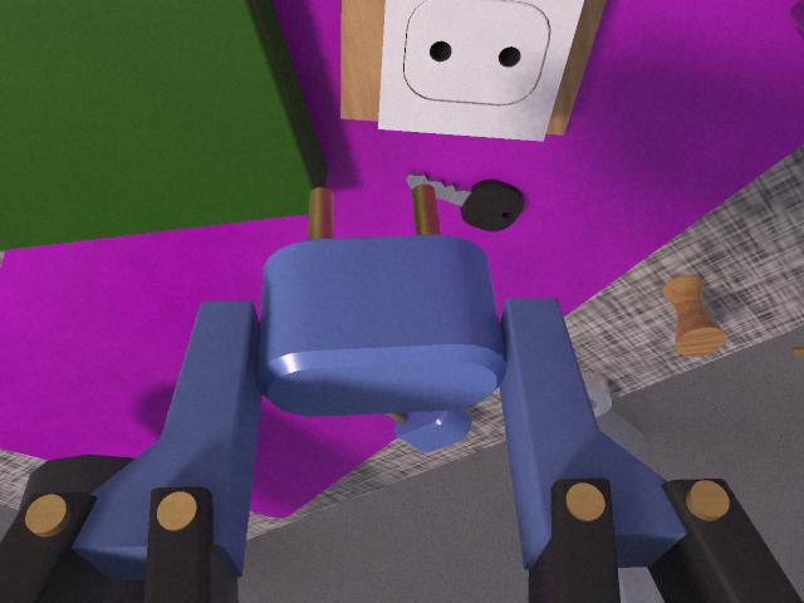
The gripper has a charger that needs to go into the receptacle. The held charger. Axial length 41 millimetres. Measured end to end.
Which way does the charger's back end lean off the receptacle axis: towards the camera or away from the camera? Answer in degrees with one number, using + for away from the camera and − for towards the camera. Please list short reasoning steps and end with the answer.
If it were straight, the charger would be seen about 41° from end-on
It's seen about 46° from end-on
Its back end leans 46 - 41 = 5° away from the camera, so its tip points towards the camera
=> +5
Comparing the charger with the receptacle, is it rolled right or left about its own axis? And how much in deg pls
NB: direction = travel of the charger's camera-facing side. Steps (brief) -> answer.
Across its tip, its midline runs from (310, 194) to (434, 189)
Matched to the receptacle, that would run from (309, 191) to (434, 192)
So it's rolled about 3° left
=> 3 degrees left
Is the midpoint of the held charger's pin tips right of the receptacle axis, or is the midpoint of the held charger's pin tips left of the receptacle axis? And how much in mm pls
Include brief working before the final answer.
Tip at (372, 191), receptacle at (475, 54)
Gap along the axis ≈ 74.1 mm
Pushed straight in, it lands at (385, 0)
Its miss has a component of 88.4 px left
Scale that way ≈ 3.78 px/mm
Offset = 88.4 / 3.78 = 23.4 mm
=> 23.4 mm left
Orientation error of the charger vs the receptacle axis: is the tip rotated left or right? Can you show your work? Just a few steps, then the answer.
Tip at (372, 191)
30 mm back along its center line: (380, 327)
If it were straight, that would be at (363, 317)
The difference has a component of 14.5 px right
At about 6.25 px/mm, that's 14.5 / 6.25 = 2.3 mm
Its back end leans asin(2.3 / 30) = 4° that way, so its tip points left
=> left
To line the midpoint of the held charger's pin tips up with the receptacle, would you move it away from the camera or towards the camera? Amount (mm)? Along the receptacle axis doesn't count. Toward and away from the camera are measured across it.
16.0 mm away
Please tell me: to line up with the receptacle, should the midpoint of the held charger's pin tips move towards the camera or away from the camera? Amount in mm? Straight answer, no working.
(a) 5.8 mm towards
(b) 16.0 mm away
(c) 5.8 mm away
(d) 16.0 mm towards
b
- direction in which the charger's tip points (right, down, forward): [-0.07, -0.82, 0.57]
